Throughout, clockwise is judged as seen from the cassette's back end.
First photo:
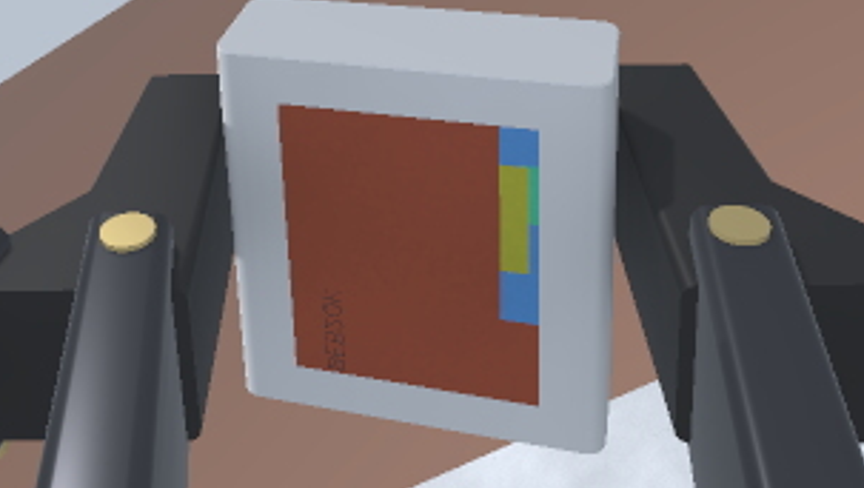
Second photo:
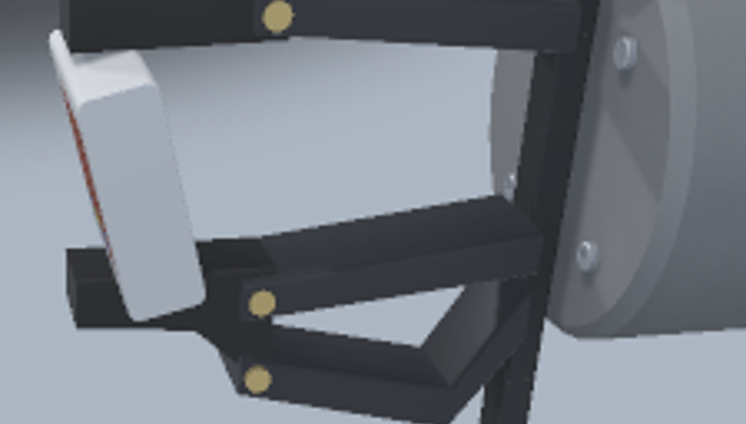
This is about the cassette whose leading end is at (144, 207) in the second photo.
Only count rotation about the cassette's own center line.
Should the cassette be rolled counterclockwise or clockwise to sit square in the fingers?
Counterclockwise
